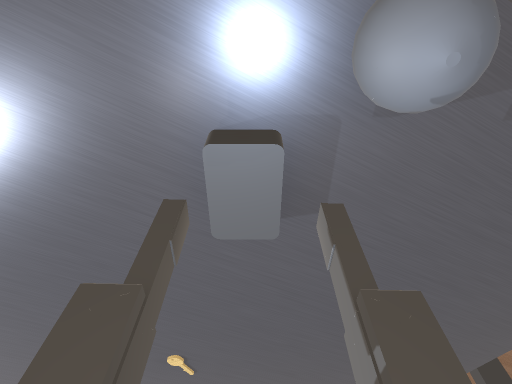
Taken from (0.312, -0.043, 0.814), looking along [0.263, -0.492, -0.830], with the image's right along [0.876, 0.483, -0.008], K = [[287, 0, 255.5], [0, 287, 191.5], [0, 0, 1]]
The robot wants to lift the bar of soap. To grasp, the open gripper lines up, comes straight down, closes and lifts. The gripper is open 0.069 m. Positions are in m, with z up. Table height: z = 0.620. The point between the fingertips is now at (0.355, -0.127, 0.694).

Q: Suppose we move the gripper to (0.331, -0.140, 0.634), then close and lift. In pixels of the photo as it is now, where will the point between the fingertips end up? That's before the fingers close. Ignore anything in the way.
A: (215, 159)

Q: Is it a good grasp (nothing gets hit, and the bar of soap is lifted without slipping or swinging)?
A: No.

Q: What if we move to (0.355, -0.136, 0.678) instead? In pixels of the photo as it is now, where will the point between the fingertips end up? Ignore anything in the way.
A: (246, 206)

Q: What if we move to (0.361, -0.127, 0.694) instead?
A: (263, 217)

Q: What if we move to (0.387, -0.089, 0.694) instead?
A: (346, 185)

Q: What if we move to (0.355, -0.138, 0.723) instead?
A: (241, 268)
